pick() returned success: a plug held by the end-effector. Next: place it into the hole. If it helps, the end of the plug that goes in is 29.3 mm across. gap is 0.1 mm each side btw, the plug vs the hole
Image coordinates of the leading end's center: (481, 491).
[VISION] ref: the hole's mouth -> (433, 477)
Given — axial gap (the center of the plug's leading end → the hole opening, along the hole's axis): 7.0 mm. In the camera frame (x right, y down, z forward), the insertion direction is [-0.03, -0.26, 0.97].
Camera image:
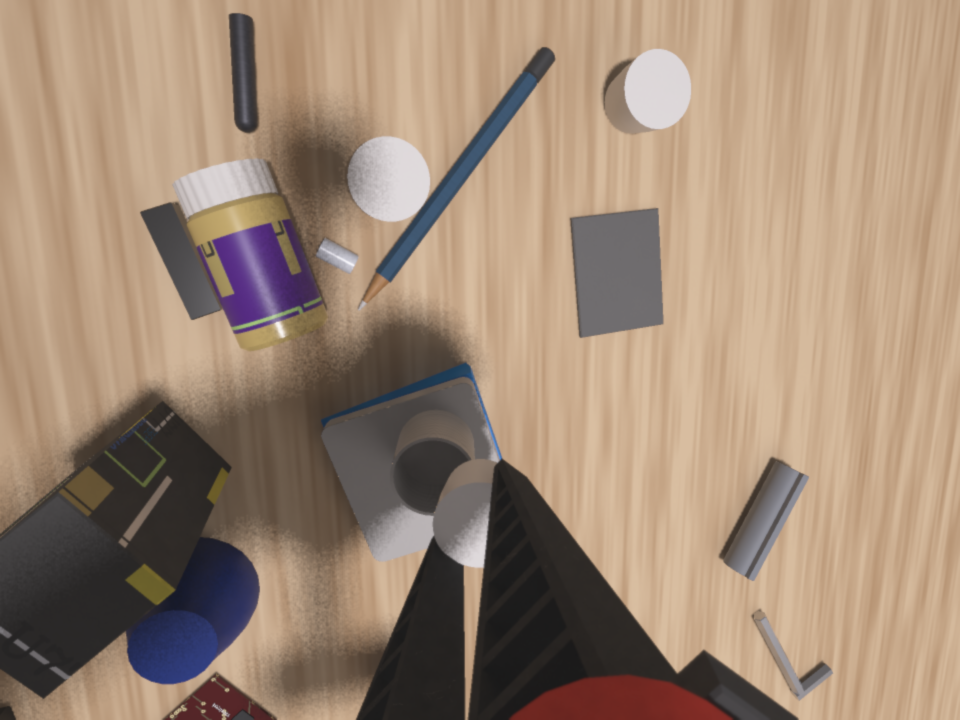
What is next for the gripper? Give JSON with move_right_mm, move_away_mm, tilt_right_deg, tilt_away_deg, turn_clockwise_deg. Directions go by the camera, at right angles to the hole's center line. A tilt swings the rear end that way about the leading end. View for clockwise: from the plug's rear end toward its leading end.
{"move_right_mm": -17.8, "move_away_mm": -2.2, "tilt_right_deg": 3, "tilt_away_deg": 0, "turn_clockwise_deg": 0}
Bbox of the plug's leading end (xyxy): [445, 459, 516, 523]
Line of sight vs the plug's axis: 28°
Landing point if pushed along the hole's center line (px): (480, 482)
